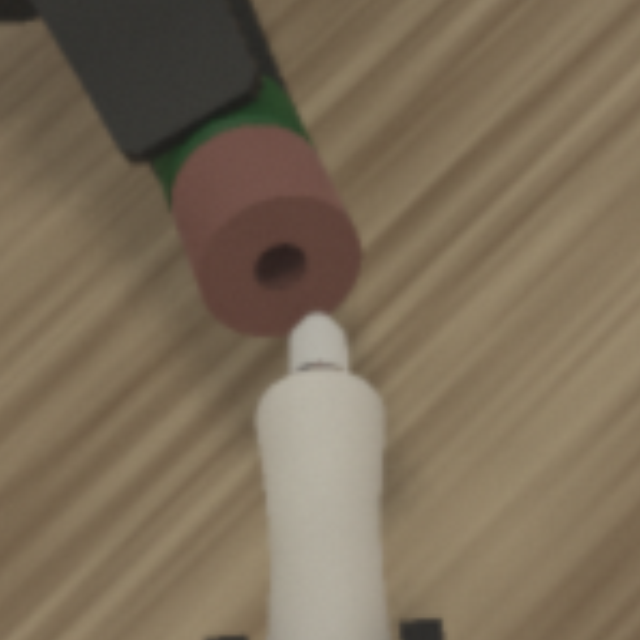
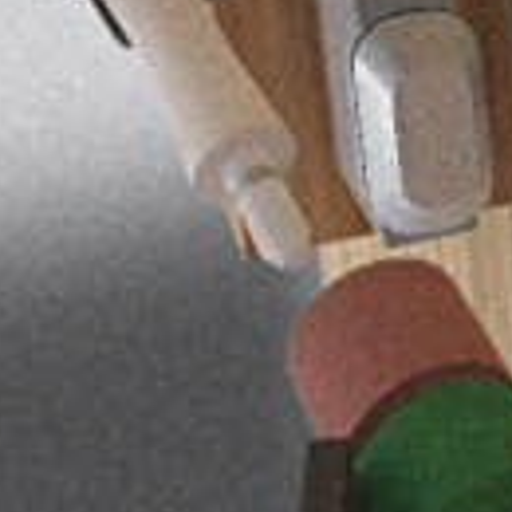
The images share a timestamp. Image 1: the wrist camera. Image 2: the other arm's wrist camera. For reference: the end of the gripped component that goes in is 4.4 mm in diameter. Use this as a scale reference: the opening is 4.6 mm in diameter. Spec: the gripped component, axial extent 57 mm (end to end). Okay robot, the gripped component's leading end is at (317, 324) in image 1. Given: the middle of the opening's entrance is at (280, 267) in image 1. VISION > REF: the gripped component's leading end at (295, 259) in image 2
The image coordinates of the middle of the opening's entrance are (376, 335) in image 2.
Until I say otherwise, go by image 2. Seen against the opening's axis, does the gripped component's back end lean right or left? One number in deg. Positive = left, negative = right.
+1

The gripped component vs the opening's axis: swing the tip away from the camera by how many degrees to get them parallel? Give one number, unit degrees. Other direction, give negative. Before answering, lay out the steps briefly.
Tip at (295, 259)
30 mm back along its center line: (164, 15)
If it were straight, that would be at (195, 64)
The difference has a component of 63.0 px toward the camera
At about 8.81 px/mm, that's 63.0 / 8.81 = 7.2 mm
Its back end leans asin(7.2 / 30) = 14° that way, so its tip points away from the camera
=> -14

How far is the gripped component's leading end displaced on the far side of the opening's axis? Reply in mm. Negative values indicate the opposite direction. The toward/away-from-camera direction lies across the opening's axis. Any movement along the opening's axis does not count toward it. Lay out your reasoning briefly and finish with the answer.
Image 2: tip at (295, 259), opening at (376, 335)
Image 1: tip at (317, 324), opening at (280, 267)
Let g be the gap along the axis, d the offset away from image 2's camera, and s the offset to the right in image 2
s ≈ -2.7 mm
In image 2 it looks 8.3 mm out along the axis: 0.72 g - 0.7 d - 0.01 s = 8.3
In image 1 it looks 0.8 mm across the axis (right is positive): 1.0 d - 0.1 s = 0.8
Solving: g = 12.0 mm, d = 0.5 mm
=> +0.5

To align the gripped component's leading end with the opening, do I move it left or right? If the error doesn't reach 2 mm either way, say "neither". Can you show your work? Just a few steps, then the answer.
Tip at (295, 259), opening at (376, 335)
Gap along the axis ≈ 12.1 mm
Pushed straight in, it lands at (346, 358)
Its miss has a component of 37.2 px left
Scale that way ≈ 13.65 px/mm
Offset = 37.2 / 13.65 = 2.7 mm
=> right
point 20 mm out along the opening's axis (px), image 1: (345, 417)
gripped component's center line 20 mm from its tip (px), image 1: (324, 511)
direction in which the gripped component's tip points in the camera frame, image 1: [-0.02, -0.46, 0.89]
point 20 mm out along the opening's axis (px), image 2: (292, 181)
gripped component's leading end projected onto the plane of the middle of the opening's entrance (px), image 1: (279, 239)

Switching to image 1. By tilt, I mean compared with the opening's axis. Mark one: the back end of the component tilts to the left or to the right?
left

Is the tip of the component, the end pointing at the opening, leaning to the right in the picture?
Yes
